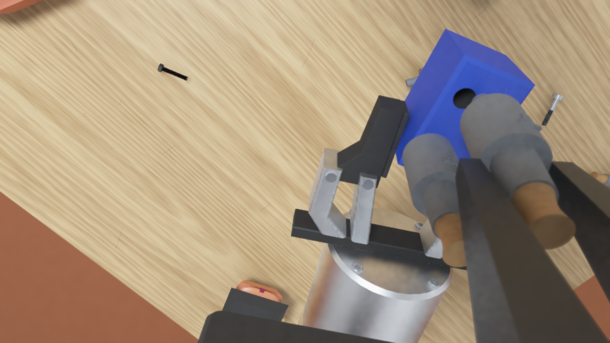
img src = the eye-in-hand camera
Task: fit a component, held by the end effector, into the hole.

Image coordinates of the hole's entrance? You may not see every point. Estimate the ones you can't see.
x=464, y=98

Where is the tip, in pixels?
x=481, y=102

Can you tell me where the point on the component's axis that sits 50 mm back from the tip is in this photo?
x=528, y=191

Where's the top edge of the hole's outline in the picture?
x=466, y=87

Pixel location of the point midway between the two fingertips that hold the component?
x=510, y=166

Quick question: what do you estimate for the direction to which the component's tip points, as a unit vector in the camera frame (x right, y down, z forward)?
[0.11, -0.54, 0.83]

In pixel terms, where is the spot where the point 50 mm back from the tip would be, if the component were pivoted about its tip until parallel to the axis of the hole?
x=539, y=191

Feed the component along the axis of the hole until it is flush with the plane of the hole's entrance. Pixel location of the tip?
x=478, y=98

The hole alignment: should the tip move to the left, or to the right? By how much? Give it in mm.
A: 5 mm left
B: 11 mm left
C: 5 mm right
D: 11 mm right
A

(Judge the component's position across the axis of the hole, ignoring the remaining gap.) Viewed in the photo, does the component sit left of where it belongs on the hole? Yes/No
No

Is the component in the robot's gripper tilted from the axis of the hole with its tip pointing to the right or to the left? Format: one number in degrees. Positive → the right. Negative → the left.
3

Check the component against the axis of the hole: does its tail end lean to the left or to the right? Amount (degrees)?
left, 3 degrees
